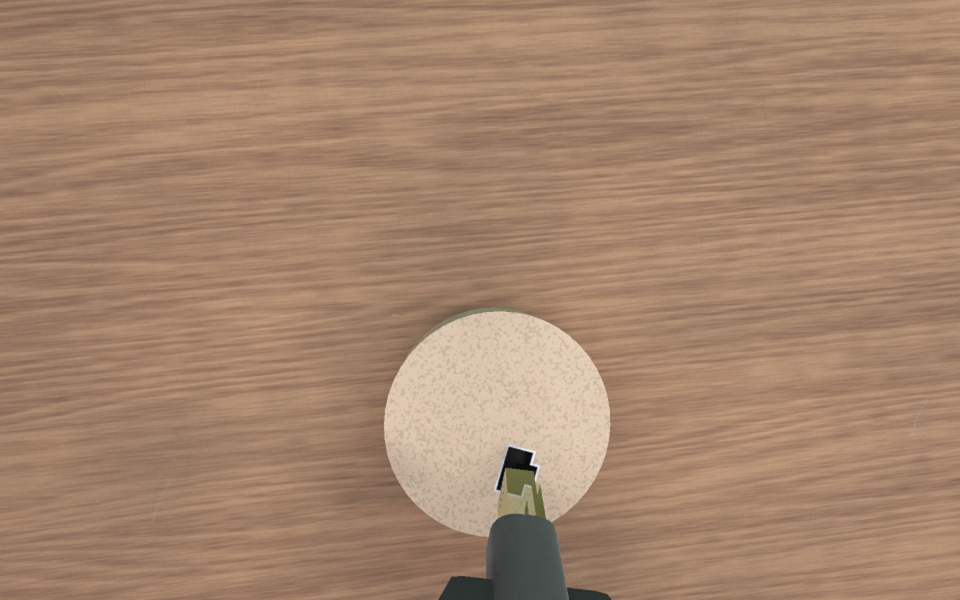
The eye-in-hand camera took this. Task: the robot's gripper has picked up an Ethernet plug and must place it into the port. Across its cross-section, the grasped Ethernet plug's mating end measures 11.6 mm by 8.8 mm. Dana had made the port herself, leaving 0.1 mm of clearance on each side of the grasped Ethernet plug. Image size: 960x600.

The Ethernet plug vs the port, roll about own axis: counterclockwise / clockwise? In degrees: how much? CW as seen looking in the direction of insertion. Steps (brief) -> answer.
Across its tip, its midline runs from [496, 486] to [533, 491]
Matched to the port, that would run from [497, 484] to [532, 493]
So it's rolled about 8° counterclockwise
Answer: counterclockwise, 8°
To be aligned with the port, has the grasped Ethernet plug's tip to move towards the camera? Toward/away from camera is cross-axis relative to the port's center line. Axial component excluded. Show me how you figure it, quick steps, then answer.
Tip at [515, 488], port at [514, 471]
Gap along the axis ≈ 13.4 mm
Pushed straight in, it lands at [508, 466]
Its miss has a component of 6.2 px towards the camera
Scale that way ≈ 3.74 px/mm
Offset = 6.2 / 3.74 = 1.7 mm
Answer: no
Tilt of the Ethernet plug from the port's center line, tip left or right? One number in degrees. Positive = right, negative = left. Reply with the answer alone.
9
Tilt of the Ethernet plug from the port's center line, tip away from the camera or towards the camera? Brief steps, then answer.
If it were straight, the Ethernet plug would be seen about 25° from end-on
It's seen about 42° from end-on
Its back end leans 42 - 25 = 17° away from the camera, so its tip points towards the camera
Answer: towards
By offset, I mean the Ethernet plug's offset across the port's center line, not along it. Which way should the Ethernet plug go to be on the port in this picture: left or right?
right
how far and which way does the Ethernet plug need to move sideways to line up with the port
1.3 mm right
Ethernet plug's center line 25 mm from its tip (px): [524, 585]
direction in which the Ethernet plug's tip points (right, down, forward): [0.00, -0.35, 0.94]
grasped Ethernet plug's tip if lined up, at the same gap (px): [522, 493]
